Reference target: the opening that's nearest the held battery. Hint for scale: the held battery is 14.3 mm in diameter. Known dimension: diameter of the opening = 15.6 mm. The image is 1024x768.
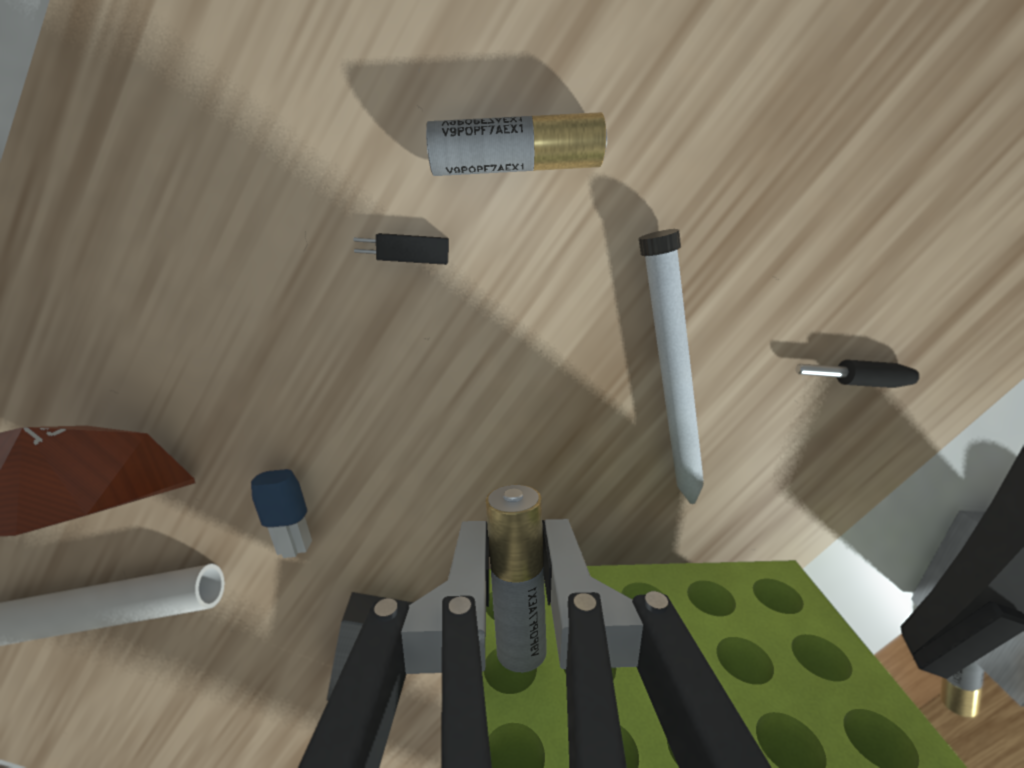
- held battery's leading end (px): (521, 651)
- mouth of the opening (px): (510, 668)
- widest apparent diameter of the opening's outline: 53 px
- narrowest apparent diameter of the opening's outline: 49 px
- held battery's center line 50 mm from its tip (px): (513, 497)
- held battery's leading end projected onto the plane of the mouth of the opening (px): (521, 668)
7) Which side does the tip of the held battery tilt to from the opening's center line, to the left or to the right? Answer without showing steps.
right
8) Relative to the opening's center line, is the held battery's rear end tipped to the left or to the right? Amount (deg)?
left, 3°
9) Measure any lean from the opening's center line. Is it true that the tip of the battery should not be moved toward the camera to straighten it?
Yes
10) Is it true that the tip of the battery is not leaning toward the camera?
No
